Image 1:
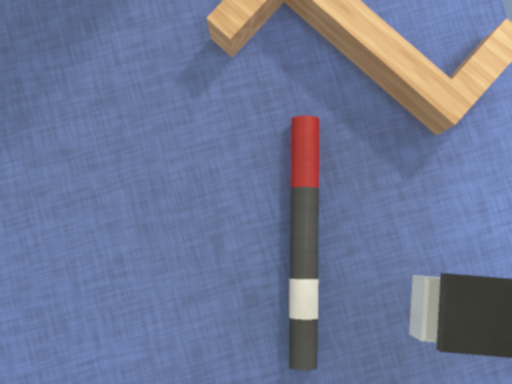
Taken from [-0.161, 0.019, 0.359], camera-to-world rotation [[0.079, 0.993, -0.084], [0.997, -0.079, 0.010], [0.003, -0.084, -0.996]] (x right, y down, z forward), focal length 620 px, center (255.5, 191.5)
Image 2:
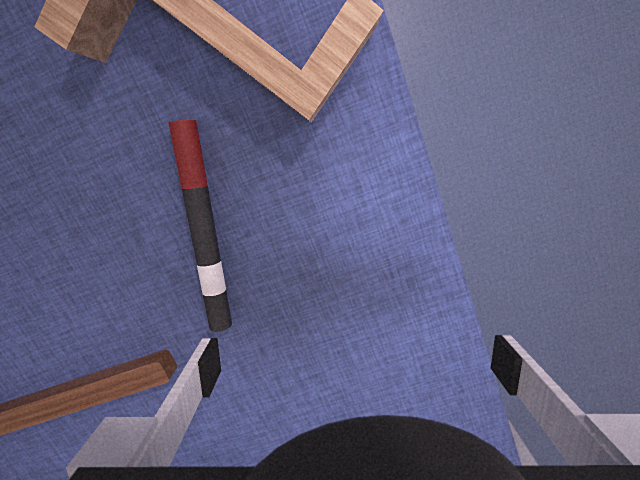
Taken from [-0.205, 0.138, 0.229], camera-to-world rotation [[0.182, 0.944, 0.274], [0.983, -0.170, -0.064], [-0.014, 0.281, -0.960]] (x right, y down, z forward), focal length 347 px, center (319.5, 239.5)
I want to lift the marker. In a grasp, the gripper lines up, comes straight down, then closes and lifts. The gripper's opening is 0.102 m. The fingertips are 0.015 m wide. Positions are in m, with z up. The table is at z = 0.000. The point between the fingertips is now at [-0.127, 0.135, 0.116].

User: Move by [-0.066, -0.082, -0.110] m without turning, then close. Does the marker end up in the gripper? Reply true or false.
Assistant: true
